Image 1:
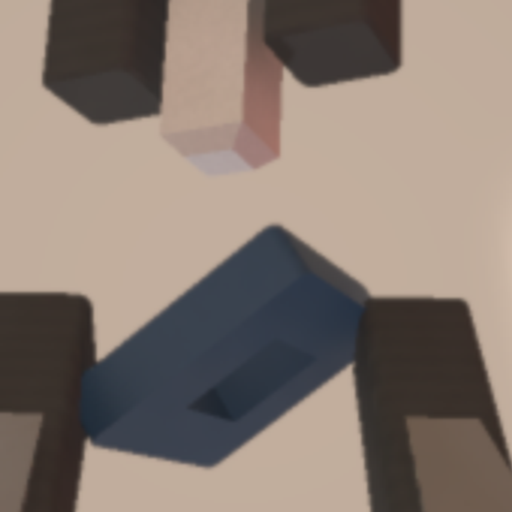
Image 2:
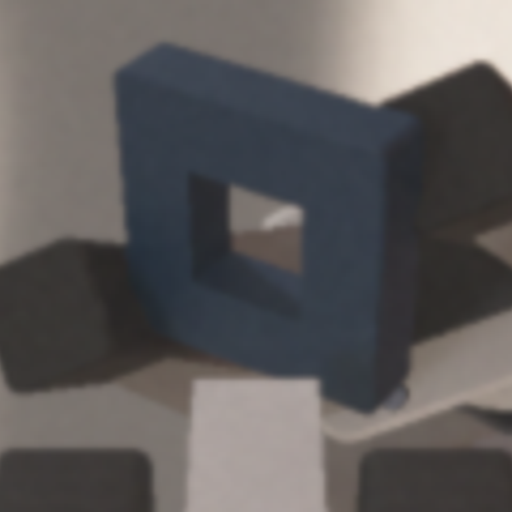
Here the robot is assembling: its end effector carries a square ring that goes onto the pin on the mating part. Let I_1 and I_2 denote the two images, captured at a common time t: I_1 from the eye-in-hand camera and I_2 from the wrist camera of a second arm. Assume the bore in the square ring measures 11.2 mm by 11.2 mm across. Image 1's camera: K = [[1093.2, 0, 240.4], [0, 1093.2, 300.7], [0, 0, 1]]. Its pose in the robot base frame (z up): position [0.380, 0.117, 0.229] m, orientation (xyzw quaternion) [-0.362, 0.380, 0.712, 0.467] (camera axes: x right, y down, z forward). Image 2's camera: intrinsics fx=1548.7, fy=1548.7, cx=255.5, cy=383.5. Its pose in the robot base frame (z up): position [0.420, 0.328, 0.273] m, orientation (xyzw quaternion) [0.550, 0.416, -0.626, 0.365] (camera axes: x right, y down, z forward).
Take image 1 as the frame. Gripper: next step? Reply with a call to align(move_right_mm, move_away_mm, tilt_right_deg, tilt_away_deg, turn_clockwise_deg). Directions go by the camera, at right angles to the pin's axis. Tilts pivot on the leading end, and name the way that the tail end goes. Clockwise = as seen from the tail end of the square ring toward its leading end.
align(-1.5, -4.9, -31, 14, 0)
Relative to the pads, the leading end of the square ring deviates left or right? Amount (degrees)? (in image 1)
29° left
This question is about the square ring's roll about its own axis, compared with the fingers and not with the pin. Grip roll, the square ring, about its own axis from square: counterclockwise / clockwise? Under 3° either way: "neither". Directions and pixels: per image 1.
counterclockwise
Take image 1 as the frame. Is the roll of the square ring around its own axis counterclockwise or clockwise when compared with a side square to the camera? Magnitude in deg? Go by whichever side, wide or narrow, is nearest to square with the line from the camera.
15° counterclockwise
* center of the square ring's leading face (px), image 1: [224, 335]
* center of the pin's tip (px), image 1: [219, 163]
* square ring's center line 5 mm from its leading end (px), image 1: [248, 374]
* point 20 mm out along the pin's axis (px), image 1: [208, 354]
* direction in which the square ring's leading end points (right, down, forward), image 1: [-0.49, -0.76, 0.42]
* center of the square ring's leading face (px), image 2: [244, 247]
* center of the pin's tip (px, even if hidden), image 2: [255, 414]
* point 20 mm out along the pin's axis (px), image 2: [255, 279]
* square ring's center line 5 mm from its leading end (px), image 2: [277, 220]
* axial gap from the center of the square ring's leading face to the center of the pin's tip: 16.7 mm
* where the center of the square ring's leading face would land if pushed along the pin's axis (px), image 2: [242, 359]
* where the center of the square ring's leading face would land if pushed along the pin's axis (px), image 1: [232, 183]
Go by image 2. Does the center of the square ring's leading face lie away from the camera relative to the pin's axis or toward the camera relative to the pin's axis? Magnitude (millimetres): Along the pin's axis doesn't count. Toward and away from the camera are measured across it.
5.1 mm toward
